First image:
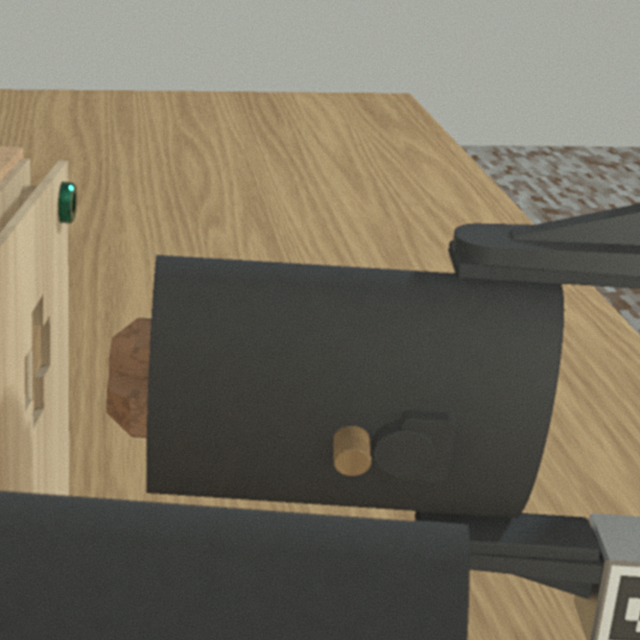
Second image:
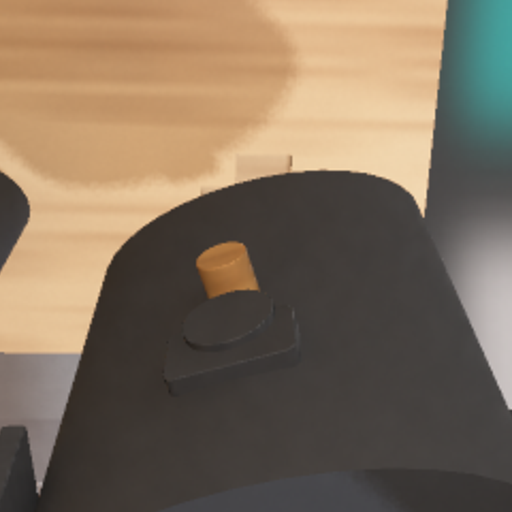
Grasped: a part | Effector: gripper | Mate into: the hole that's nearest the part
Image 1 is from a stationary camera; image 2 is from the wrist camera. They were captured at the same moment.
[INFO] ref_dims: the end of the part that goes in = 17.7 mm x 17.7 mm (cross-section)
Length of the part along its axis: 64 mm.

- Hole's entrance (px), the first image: [38, 361]
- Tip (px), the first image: [110, 376]
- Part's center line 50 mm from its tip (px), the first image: [441, 397]
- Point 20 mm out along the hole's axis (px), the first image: [167, 370]
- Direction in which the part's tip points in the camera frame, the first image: [-1.00, -0.06, 0.03]
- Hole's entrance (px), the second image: [261, 213]
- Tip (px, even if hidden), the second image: [258, 231]
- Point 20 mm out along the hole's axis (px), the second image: [269, 264]
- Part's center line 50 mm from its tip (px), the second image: [267, 468]
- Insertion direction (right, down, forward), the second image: [-0.03, -0.34, 0.94]
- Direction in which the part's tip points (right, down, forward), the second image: [0.00, -0.41, 0.91]
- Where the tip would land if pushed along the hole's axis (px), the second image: [255, 204]
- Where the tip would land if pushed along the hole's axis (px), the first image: [36, 371]
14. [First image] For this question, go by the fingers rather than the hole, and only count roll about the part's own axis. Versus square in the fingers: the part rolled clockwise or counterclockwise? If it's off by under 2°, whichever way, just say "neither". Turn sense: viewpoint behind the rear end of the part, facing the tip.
Counterclockwise
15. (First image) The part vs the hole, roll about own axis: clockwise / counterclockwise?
Counterclockwise
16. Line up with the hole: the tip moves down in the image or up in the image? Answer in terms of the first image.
Up
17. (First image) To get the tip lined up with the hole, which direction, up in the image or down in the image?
Up
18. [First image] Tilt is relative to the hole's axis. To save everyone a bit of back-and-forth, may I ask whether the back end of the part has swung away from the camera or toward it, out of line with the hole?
Away
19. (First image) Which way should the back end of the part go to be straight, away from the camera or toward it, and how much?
Toward the camera, 5 degrees.
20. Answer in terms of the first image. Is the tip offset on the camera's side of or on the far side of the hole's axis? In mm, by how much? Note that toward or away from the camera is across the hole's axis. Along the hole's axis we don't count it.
Camera's side, 0.9 mm
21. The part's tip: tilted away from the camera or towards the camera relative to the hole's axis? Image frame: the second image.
Towards
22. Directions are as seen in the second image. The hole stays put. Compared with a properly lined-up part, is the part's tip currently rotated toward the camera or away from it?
The tip is rotated 4° toward the camera.
